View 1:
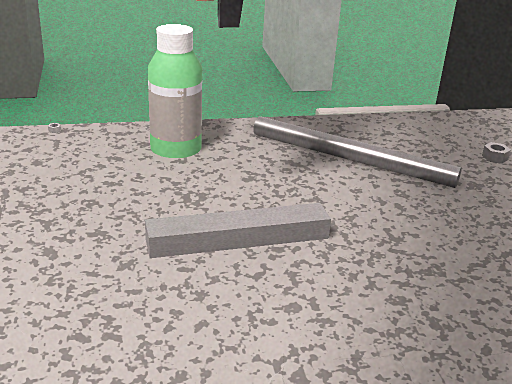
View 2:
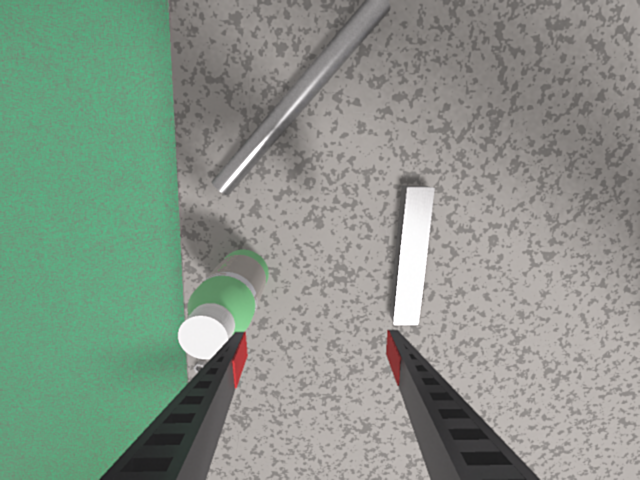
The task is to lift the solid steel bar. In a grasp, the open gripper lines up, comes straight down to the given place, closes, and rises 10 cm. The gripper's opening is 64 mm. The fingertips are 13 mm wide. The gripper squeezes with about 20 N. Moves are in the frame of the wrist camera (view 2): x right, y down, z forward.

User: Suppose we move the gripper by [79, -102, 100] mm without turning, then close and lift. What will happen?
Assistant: The fingers miss it, and close on air.

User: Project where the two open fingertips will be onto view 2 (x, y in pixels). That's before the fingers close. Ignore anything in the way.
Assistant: [376, 171] and [456, 171]

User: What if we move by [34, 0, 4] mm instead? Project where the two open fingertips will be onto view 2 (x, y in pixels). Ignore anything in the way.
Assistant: [321, 340] and [456, 338]

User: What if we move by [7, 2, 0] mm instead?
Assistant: [261, 348] and [400, 346]
